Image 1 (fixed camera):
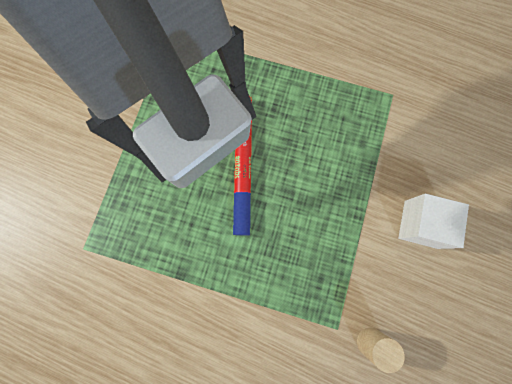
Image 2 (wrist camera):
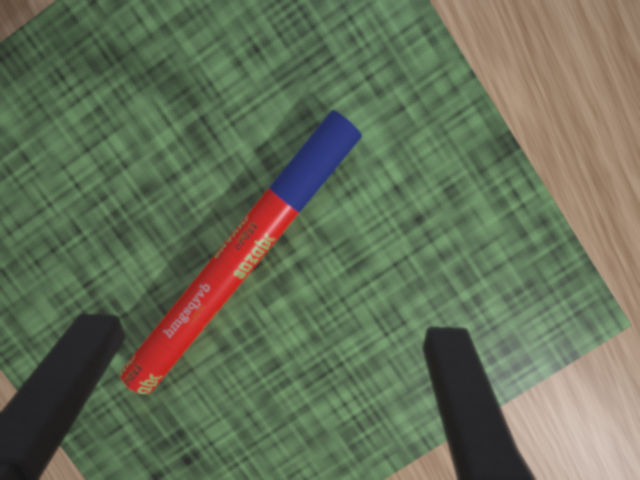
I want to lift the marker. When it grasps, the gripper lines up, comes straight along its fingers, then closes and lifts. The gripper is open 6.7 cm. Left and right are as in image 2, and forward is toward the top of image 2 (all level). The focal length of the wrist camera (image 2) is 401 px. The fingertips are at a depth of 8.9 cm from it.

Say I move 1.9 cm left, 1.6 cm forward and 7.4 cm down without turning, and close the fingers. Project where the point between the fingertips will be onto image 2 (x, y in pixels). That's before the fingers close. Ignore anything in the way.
[249, 234]

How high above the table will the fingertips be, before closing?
1.3 cm

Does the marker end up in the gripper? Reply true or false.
false
